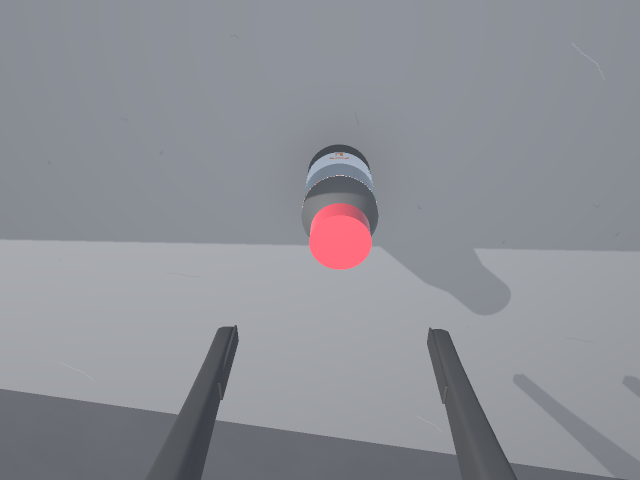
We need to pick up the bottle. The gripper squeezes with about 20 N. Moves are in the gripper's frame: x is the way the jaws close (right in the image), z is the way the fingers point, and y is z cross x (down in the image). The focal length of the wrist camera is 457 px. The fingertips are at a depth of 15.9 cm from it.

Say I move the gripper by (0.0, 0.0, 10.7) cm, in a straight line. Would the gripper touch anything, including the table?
No

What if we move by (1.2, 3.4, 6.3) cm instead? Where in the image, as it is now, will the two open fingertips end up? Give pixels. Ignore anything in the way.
(290, 302) and (422, 304)

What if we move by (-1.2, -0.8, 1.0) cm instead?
(207, 297) and (391, 299)
